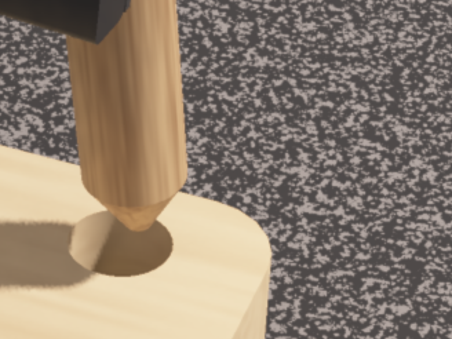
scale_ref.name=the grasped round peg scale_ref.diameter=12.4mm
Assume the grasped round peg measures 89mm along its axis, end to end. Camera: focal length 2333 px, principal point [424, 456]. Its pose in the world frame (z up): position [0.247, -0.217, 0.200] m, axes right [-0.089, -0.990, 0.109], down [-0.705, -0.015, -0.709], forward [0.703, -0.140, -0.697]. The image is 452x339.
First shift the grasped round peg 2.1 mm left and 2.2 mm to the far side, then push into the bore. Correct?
No. Tilt the grasped round peg's top 5° right, pivoting on its leading end. Then make that move, and guide it straight in.
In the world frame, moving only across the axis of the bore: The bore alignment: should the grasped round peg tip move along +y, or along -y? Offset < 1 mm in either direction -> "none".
+y
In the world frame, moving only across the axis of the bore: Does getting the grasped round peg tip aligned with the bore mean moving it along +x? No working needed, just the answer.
yes
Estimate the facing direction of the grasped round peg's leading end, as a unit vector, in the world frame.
[0.00, -0.09, -1.00]
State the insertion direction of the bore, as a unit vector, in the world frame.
[0.00, 0.00, -1.00]
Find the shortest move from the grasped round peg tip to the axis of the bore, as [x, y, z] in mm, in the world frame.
[2.2, 2.1, 0.0]
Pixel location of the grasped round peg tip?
[138, 223]
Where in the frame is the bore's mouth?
[120, 242]
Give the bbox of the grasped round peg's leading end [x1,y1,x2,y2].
[126, 215, 151, 231]
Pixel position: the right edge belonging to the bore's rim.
[173, 244]
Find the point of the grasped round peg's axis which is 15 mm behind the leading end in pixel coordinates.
[129, 121]
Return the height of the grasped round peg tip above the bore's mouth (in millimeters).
4.9
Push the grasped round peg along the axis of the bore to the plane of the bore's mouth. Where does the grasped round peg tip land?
[137, 254]
